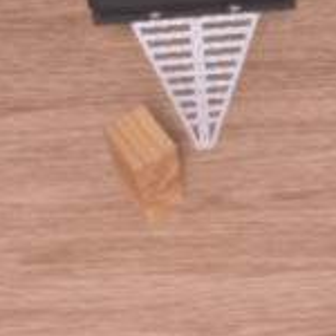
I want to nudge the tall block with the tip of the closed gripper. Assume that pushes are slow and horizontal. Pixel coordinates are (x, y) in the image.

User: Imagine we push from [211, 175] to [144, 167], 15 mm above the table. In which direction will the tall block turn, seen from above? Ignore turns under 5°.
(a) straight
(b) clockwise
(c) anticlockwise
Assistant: c
